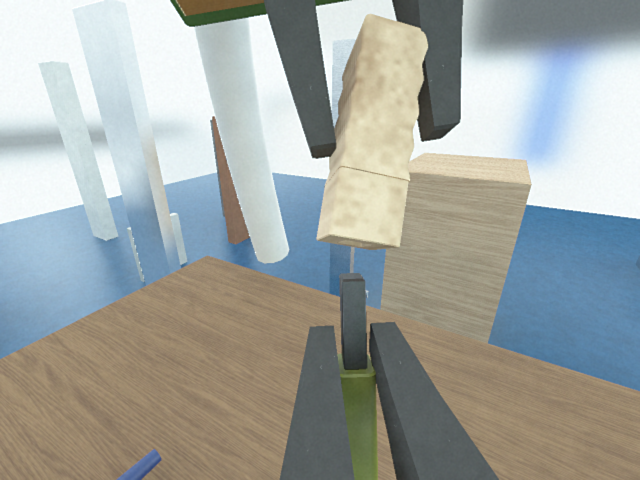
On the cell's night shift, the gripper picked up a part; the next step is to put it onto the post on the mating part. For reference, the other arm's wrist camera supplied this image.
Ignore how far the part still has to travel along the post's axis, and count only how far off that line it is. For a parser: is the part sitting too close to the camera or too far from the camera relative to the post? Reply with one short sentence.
It is too close to the camera.

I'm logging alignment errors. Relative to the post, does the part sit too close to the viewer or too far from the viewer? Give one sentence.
It sits too close to the viewer.

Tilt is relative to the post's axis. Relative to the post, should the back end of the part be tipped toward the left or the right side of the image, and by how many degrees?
Toward the left side, 10 degrees

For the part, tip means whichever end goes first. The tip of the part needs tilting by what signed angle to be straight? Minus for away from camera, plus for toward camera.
-11°

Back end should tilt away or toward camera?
toward

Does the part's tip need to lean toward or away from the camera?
It needs to lean away from the camera.

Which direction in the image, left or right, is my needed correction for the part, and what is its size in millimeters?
Left, 1 mm
